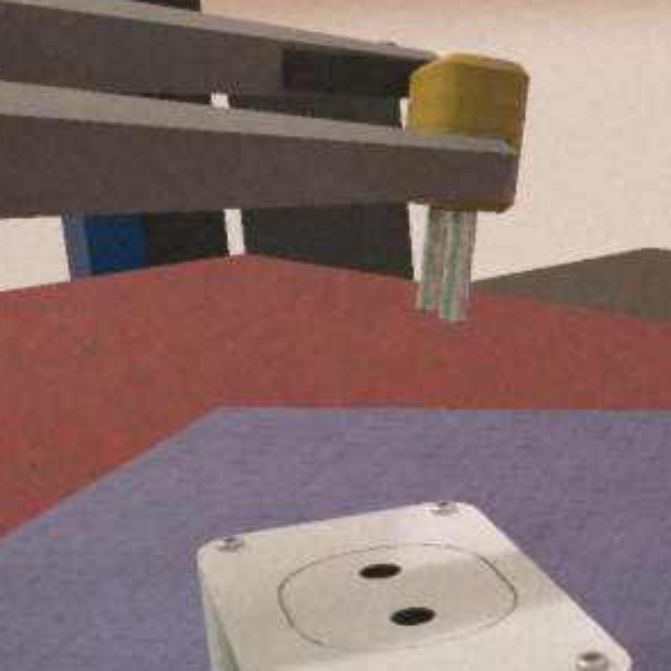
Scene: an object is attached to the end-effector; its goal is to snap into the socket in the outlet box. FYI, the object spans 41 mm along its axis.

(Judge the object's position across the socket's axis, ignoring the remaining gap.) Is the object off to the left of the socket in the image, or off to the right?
It's off to the right.

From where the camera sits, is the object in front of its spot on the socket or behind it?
behind

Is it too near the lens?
No

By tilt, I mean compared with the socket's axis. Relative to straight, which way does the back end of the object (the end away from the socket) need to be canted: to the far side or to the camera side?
Camera side

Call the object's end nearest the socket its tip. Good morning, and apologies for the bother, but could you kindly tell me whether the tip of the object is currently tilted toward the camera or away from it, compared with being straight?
Toward

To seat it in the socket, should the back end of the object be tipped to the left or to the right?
left
